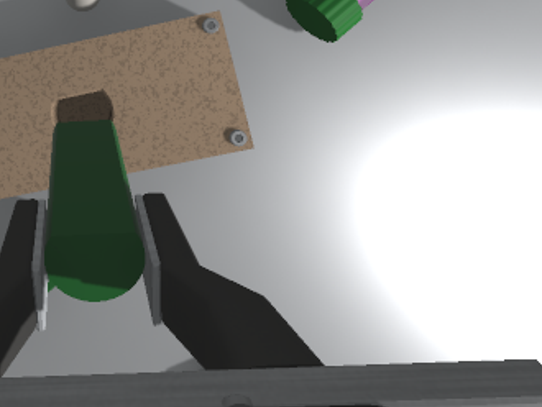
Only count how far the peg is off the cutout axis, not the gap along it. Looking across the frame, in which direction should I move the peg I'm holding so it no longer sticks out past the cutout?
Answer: To the left.

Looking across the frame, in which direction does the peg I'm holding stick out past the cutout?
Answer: To the right.

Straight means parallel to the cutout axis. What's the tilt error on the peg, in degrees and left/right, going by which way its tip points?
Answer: 3° left

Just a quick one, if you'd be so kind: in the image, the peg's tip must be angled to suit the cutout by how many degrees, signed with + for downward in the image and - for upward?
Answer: +17°

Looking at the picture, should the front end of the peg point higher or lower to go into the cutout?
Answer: lower

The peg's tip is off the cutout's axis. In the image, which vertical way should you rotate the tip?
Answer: Down

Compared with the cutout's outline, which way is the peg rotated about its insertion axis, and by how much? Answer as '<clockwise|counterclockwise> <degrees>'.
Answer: clockwise 9

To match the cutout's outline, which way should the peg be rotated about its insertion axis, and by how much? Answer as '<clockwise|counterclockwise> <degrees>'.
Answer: counterclockwise 9

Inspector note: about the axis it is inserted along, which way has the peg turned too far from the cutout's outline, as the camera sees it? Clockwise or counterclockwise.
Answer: clockwise

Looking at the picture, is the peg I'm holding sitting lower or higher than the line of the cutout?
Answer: lower

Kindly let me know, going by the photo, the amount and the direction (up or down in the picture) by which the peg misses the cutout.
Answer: Down, 4.8 mm

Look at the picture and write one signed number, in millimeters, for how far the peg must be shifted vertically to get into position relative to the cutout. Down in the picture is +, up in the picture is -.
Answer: -4.8 mm
